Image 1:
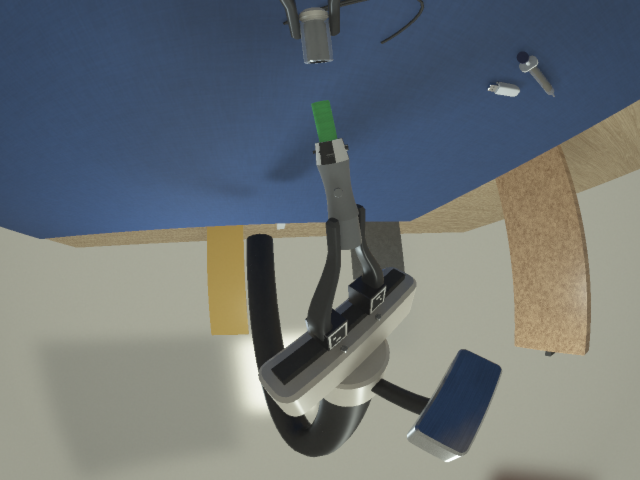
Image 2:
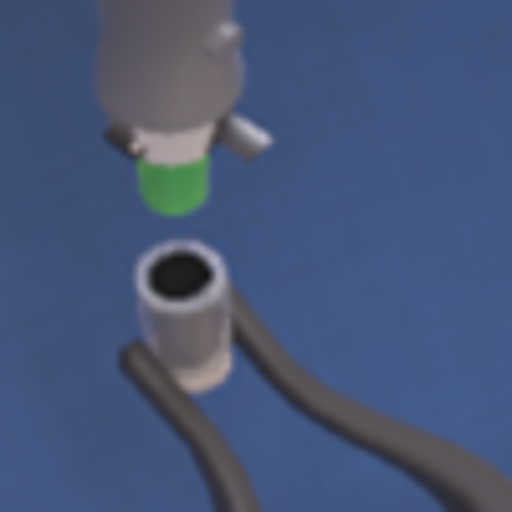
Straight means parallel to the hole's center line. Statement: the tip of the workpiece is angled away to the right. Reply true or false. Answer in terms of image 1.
false
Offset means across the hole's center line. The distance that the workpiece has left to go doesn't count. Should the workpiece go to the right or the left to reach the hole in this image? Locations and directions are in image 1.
The right
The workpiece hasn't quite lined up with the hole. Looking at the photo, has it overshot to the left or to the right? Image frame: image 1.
It has overshot to the left.
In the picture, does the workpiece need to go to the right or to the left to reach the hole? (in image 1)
It needs to go to the right.
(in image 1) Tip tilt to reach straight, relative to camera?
10° toward the camera.
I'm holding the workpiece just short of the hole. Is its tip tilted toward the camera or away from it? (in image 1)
Away from the camera.
